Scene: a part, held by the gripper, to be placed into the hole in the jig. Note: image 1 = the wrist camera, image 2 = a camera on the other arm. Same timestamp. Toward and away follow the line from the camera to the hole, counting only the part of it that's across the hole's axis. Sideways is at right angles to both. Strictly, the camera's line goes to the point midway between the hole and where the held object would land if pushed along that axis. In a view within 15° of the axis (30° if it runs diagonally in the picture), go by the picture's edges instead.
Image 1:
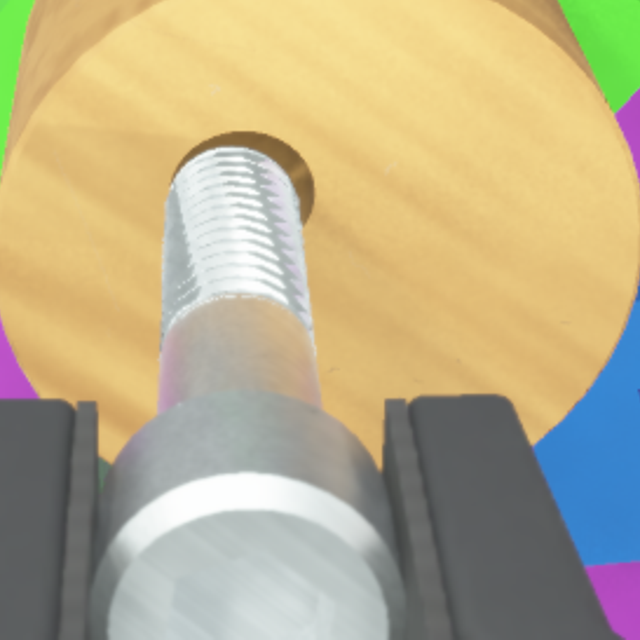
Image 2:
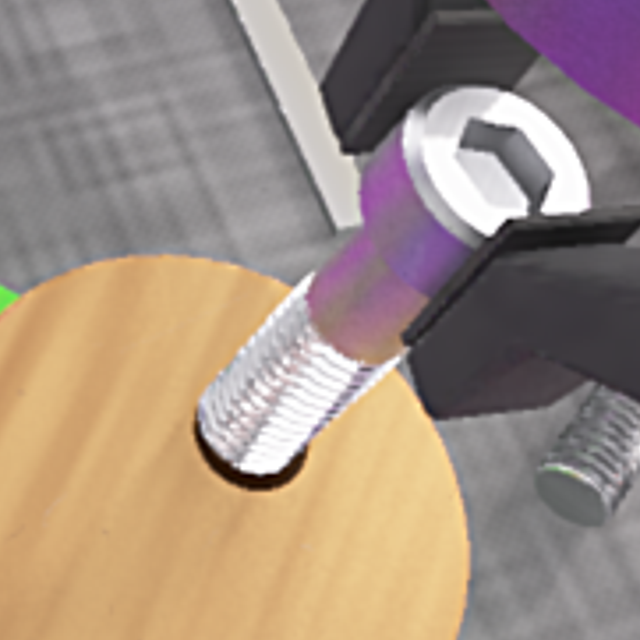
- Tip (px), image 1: (231, 204)
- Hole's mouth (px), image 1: (242, 194)
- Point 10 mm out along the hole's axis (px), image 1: (247, 263)
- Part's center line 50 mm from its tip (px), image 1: (247, 604)
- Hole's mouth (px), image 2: (251, 434)
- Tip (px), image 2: (247, 424)
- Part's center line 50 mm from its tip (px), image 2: (491, 178)
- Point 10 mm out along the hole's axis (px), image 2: (283, 396)
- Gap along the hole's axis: 0.8 mm
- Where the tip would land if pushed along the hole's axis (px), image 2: (245, 427)
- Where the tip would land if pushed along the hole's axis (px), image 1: (231, 199)

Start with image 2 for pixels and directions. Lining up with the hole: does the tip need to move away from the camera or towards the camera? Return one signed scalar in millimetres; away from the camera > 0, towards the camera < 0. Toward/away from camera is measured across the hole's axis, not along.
-0.2

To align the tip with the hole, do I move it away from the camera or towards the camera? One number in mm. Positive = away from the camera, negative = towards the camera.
-0.2

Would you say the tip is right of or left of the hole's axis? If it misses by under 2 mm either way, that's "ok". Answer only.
ok

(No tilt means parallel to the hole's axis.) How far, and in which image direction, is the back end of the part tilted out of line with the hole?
3° to the right

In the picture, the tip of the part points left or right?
left

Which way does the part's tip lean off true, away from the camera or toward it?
Toward

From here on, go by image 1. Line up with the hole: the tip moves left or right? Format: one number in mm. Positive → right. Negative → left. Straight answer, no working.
1.0
